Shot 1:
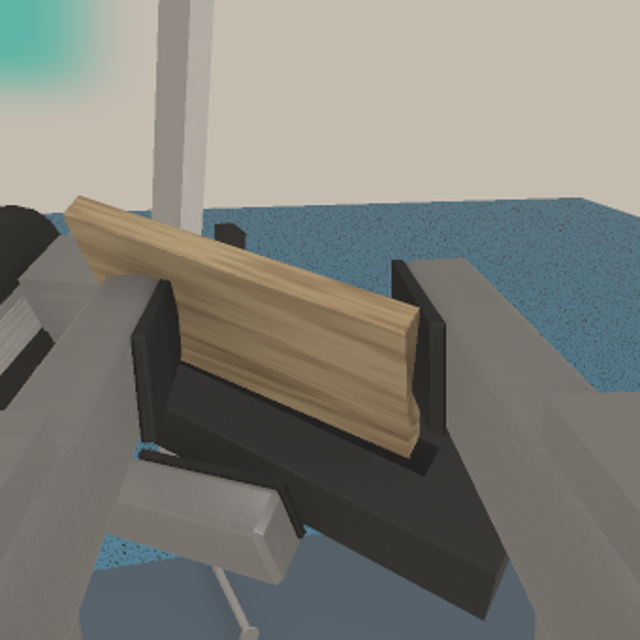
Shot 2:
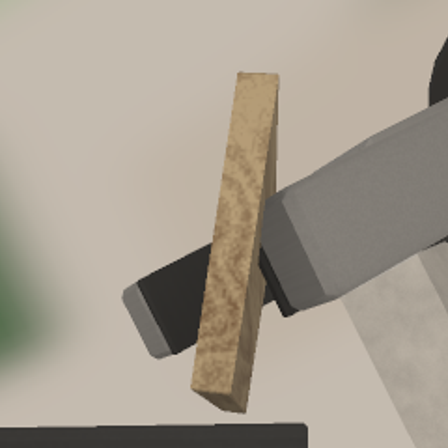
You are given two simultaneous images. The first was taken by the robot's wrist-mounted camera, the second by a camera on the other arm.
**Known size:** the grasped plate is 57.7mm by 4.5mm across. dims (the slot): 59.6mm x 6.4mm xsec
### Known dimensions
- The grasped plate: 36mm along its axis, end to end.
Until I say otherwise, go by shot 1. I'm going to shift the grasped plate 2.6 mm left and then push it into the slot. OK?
Not yet. That move goes the wrong way. Tilt the grasped plate's rear end 5° right and 7° away from the camera, pivoting on its leading end. Move the grasped plate 2.6 mm right. Then slide it straight in.

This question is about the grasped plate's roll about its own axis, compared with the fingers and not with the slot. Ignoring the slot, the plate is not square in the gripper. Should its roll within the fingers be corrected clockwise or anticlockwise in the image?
Anticlockwise
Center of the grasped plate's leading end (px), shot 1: (258, 381)
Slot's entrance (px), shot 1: (274, 390)
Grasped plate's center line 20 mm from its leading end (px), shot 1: (238, 317)
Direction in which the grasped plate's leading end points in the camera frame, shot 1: [0.22, 0.63, 0.75]
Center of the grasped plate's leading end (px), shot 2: (224, 405)
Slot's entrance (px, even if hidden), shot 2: (213, 430)
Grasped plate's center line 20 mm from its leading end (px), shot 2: (245, 271)
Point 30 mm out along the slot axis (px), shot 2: (211, 233)
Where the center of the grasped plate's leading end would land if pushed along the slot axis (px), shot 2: (225, 430)
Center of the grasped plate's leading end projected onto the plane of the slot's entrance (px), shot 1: (260, 394)

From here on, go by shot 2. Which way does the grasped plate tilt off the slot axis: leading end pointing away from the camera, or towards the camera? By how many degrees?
1° away

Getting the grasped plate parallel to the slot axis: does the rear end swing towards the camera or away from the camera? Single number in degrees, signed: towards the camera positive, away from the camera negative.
-1

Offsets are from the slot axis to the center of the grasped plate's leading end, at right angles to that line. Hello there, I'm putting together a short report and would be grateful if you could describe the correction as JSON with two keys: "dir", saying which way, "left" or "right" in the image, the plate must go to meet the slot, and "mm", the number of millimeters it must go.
{"dir": "left", "mm": 1.7}

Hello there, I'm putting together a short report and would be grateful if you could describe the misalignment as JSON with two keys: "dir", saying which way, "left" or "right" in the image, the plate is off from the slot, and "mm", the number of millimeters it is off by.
{"dir": "right", "mm": 1.7}
